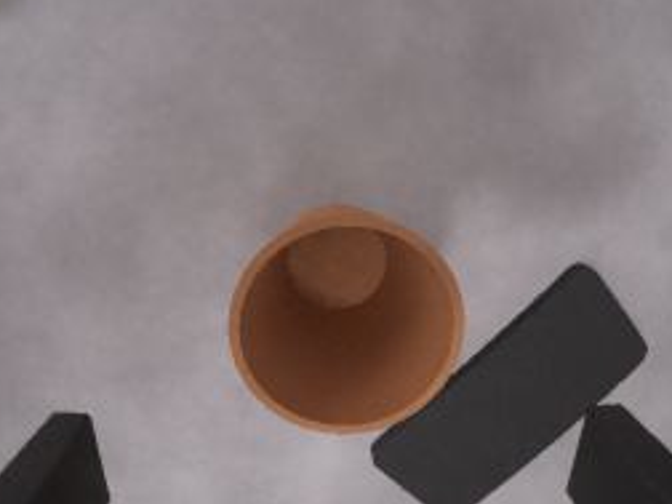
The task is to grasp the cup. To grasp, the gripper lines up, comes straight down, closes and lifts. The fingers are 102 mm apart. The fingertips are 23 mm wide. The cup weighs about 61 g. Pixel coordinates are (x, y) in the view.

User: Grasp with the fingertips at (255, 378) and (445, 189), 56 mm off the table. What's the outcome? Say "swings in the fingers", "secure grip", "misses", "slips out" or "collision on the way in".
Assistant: secure grip
